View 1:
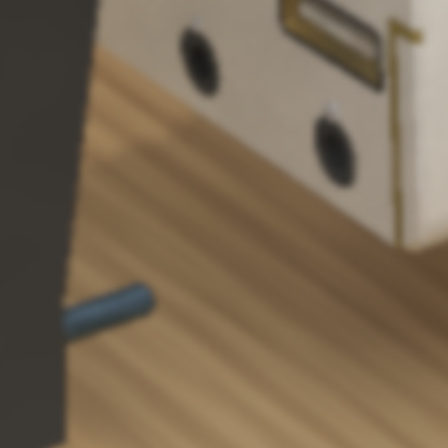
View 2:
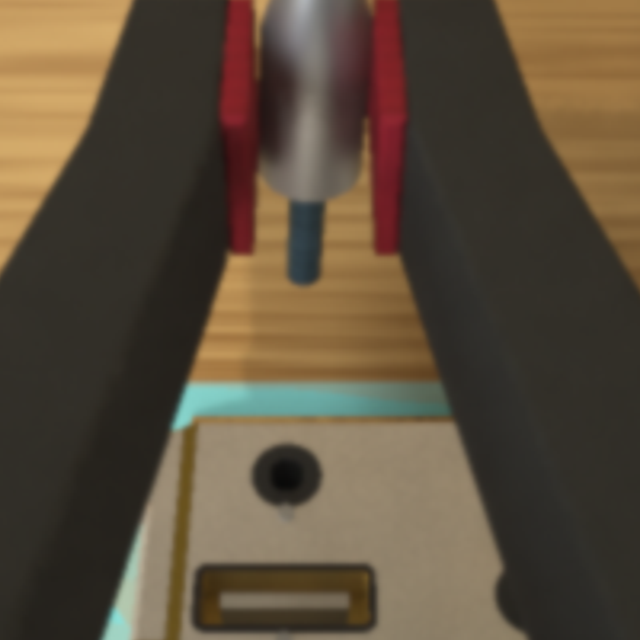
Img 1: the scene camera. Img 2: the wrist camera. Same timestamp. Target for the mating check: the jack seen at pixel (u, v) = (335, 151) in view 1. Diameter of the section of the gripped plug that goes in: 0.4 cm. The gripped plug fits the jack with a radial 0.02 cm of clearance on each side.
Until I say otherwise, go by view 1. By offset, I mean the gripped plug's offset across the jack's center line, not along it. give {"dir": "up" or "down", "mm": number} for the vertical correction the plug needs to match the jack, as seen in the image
{"dir": "up", "mm": 8}

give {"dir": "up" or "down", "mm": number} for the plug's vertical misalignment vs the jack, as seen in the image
{"dir": "down", "mm": 8}

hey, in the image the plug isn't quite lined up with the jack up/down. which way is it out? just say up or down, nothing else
down

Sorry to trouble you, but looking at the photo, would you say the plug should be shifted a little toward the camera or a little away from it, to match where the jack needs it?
toward

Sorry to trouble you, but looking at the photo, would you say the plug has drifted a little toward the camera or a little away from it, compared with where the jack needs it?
away
